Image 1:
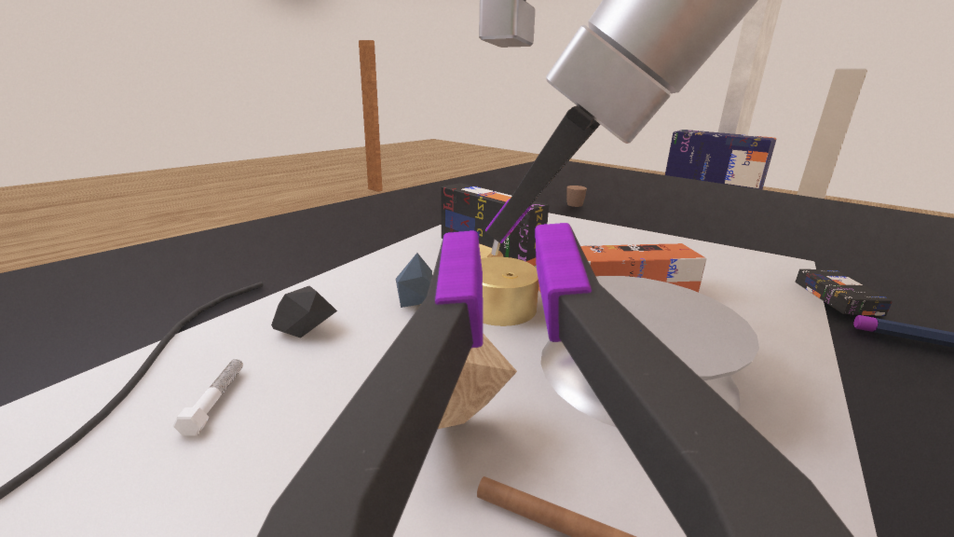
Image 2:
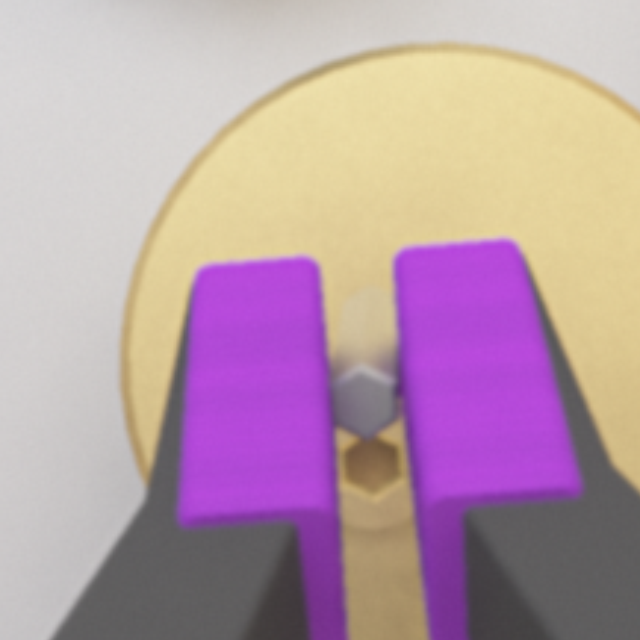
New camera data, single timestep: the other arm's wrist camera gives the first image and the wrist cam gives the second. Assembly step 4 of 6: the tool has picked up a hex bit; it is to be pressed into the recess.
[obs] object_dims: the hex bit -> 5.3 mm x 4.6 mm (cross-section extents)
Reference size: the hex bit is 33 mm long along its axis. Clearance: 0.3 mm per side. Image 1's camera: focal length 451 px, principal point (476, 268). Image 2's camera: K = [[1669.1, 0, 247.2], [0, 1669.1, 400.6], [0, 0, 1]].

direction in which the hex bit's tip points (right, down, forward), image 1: [-0.20, 0.85, 0.48]
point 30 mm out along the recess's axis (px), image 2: (376, 493)
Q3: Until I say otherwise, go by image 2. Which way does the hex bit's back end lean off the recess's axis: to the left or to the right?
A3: left
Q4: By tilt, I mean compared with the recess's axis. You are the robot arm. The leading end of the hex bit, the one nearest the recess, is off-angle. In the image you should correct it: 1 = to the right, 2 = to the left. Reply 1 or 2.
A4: 2
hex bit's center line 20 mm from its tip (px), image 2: (367, 363)
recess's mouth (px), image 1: (510, 274)
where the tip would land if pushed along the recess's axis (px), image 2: (370, 316)
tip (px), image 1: (494, 254)
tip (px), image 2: (372, 313)
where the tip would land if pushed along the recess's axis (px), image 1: (493, 270)
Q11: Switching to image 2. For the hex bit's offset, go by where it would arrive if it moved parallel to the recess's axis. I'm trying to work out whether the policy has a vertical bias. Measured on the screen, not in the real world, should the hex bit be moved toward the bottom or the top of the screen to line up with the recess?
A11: Bottom
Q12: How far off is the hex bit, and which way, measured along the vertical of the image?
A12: 13.9 mm toward the top
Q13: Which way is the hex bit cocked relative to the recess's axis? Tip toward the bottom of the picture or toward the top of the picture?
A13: up
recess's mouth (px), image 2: (371, 464)
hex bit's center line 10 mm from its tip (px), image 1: (497, 242)
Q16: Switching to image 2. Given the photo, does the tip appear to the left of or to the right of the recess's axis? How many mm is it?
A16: 0.2 mm left
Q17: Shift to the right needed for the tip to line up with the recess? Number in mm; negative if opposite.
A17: 0.2
